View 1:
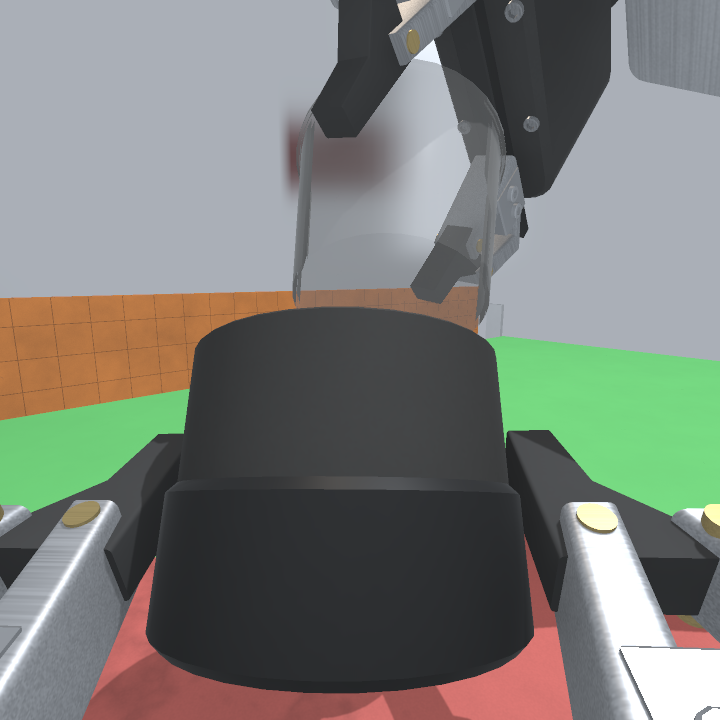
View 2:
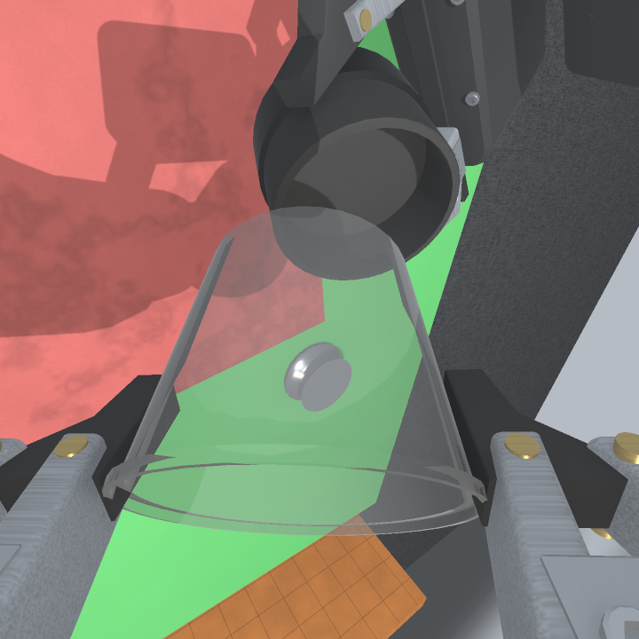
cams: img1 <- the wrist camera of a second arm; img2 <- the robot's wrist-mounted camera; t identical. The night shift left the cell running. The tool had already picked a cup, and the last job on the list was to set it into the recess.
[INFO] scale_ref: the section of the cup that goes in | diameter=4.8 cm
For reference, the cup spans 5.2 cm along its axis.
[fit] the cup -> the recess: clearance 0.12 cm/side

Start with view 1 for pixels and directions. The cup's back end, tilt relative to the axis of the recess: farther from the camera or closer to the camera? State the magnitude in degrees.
12° farther
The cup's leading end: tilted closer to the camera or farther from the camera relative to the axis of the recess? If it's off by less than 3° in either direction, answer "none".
Closer
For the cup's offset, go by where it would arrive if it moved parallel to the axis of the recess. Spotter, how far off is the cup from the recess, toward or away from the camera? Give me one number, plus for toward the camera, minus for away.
-19 mm
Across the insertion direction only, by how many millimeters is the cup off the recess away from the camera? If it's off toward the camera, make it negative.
+19 mm
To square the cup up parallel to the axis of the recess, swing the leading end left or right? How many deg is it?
5° right
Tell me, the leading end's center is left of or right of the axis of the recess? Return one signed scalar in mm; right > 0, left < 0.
9
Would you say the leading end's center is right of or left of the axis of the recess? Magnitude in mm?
9 mm right
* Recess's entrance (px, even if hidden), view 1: [346, 367]
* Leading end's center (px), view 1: [388, 306]
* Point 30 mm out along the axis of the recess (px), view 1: [348, 233]
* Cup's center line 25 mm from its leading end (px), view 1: [394, 233]
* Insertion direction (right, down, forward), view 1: [-0.01, 0.95, -0.32]
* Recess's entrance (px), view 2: [367, 215]
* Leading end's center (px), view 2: [309, 283]
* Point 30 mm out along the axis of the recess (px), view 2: [400, 292]
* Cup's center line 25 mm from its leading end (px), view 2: [305, 372]
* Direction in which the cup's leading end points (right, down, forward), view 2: [0.02, -0.81, 0.58]
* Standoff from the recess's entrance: 22 mm
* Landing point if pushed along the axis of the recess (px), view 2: [296, 228]
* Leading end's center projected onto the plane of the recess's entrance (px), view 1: [390, 391]
